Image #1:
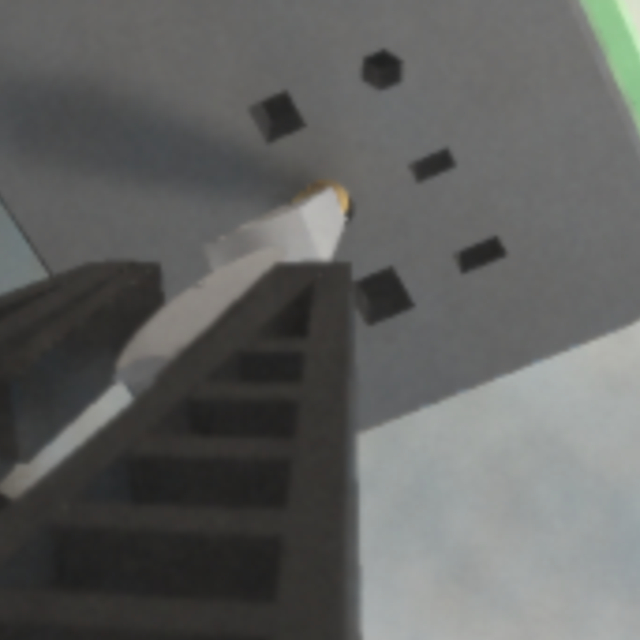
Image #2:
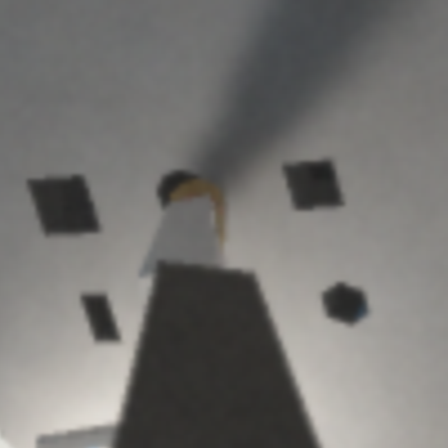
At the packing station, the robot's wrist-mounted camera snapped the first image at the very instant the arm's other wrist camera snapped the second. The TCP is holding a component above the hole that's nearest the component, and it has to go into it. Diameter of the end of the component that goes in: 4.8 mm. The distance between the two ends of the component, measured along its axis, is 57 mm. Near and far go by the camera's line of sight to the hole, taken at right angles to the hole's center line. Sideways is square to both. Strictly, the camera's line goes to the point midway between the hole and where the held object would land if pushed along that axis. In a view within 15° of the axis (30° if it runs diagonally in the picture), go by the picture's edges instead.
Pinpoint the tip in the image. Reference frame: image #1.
[326, 201]
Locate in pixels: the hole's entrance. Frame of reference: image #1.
[329, 209]
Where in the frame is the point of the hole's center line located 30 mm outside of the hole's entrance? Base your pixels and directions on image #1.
[317, 372]
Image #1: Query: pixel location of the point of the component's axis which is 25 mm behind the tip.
[261, 259]
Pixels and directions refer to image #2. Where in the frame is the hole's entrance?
[184, 196]
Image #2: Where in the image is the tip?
[197, 204]
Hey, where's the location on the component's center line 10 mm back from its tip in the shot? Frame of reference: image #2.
[195, 250]
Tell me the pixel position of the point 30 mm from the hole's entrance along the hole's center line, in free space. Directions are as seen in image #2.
[52, 387]
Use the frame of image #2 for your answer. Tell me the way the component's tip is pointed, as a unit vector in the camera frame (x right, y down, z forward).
[0.02, -0.19, 0.98]
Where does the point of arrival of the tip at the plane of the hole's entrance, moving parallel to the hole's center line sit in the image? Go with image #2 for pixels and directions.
[201, 199]
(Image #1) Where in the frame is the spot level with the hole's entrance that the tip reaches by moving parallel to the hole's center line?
[326, 197]
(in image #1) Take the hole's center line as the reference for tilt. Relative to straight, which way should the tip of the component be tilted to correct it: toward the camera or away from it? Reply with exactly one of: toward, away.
toward
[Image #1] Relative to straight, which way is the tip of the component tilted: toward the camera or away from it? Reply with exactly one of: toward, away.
away
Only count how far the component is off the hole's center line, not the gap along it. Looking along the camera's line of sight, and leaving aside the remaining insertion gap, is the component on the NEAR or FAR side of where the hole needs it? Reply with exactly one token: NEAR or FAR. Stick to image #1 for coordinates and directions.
NEAR
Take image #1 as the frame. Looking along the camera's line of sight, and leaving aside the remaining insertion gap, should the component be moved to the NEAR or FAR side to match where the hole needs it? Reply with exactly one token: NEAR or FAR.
FAR
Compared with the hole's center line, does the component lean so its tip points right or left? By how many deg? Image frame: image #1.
12° right
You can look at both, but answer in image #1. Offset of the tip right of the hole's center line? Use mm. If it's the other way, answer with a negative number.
-0.4
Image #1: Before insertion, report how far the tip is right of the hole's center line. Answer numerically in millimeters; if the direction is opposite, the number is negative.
-0.4
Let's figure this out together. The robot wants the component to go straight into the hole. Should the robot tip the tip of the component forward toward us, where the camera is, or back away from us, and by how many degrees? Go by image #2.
Forward toward us, 16 degrees.
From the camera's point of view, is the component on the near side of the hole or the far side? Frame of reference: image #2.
The near side.
